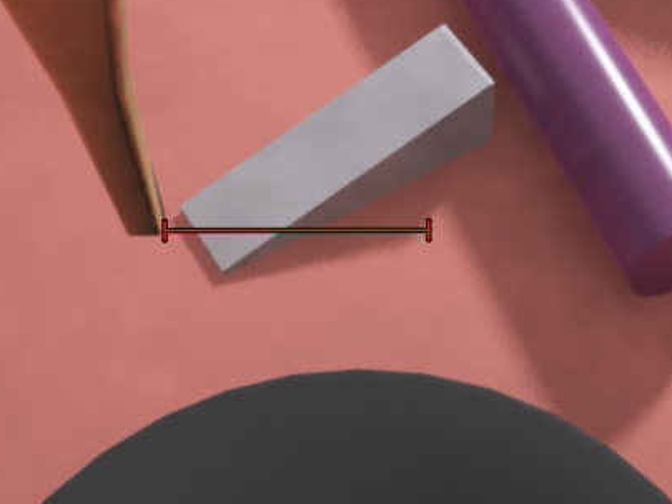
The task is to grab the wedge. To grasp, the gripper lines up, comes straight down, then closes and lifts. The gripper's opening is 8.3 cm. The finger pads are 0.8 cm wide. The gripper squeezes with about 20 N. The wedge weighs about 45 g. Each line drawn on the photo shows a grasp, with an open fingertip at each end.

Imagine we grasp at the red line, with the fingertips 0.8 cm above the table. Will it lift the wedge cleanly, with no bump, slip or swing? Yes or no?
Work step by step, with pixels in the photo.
Open fingertips: [164, 230] and [428, 230]
Way in: clear.
The fingers overlap it by 0.3 cm from their tips.
They meet a corner or a slope.
That's too steep for friction to hold.
Answer: No
